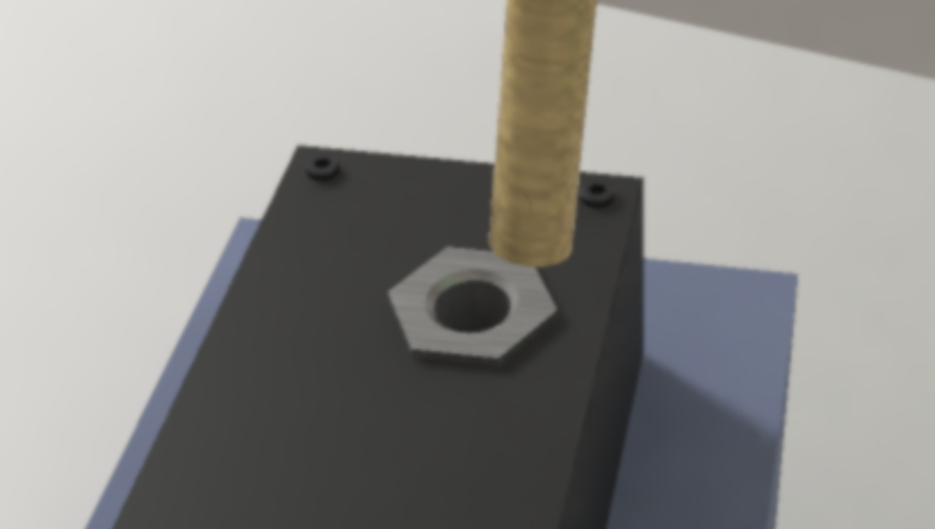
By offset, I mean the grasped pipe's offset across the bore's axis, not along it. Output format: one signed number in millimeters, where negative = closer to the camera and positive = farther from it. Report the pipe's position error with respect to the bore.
-14
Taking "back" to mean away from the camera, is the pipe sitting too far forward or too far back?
too far forward
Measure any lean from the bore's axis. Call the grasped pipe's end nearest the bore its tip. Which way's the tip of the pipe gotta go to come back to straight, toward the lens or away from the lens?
Away
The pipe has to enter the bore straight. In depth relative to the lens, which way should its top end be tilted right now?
Toward the lens
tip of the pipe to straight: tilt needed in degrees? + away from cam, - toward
+9°
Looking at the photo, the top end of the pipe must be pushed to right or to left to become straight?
left
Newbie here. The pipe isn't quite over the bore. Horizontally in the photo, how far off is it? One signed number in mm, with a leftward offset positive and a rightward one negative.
-7 mm
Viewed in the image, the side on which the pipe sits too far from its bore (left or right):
Right
